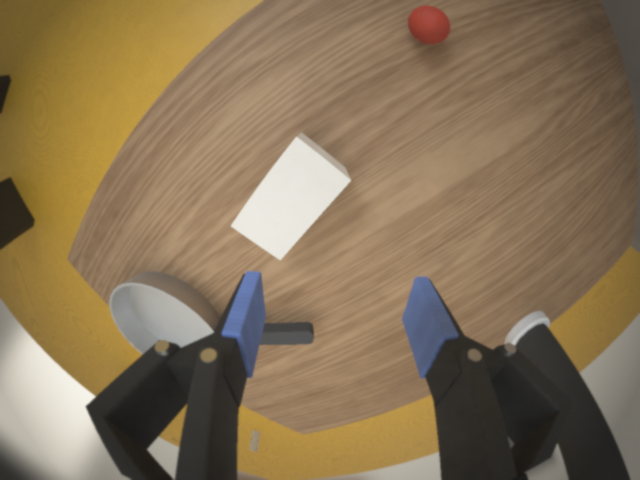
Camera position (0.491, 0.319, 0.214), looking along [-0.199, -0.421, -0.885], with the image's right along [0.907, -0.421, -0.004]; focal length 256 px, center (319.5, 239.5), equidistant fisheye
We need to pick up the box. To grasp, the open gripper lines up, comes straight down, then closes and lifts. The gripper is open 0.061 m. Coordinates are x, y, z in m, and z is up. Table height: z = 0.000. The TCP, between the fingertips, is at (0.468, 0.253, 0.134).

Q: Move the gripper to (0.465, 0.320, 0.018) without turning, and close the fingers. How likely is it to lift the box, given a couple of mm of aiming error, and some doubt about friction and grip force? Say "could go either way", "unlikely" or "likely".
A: unlikely

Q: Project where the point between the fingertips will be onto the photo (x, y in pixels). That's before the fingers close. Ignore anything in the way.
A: (289, 130)
